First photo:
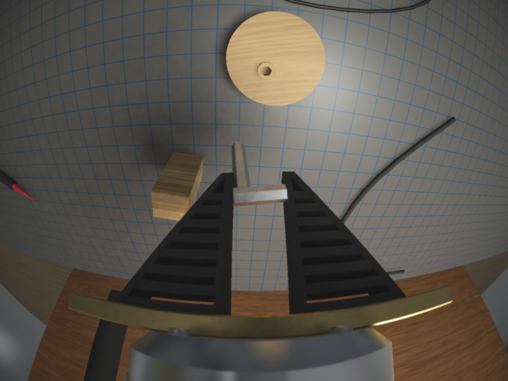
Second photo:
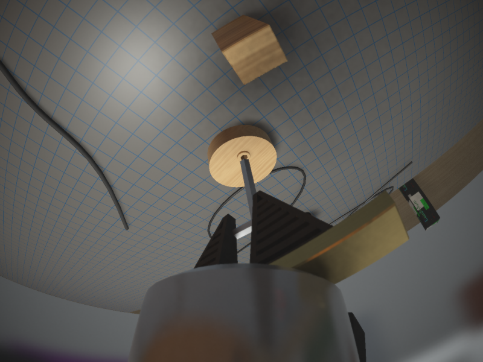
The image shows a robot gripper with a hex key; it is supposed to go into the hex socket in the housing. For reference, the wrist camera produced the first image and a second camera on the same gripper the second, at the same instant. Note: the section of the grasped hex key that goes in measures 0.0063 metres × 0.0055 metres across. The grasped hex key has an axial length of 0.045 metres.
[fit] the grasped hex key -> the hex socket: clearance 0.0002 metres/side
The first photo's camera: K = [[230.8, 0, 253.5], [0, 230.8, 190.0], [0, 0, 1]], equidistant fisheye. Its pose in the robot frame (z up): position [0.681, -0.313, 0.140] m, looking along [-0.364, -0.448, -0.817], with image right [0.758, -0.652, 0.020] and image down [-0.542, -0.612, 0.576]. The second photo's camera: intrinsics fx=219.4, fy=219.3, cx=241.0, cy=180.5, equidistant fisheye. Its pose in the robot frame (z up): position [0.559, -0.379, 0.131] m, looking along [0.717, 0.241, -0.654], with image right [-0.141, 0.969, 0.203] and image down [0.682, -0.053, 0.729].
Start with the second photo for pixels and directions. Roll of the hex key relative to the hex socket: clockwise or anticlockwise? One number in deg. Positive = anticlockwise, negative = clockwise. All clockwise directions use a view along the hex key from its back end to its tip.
-4
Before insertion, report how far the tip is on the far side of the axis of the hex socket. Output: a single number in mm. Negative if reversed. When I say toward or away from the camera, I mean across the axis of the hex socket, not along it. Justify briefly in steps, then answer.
Tip at (244, 161), hex socket at (244, 157)
Gap along the axis ≈ 42.2 mm
Pushed straight in, it lands at (232, 124)
Its miss has a component of 35.1 px nearer to the camera
Scale that way ≈ 0.96 px/mm
Offset = 35.1 / 0.96 = 36.6 mm
So: -36.6
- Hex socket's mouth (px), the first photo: (266, 71)
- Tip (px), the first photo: (237, 146)
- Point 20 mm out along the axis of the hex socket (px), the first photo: (269, 74)
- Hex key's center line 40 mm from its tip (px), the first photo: (242, 193)
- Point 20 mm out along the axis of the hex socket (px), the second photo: (249, 174)
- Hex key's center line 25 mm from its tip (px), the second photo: (251, 195)
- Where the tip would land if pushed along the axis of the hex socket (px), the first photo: (240, 120)
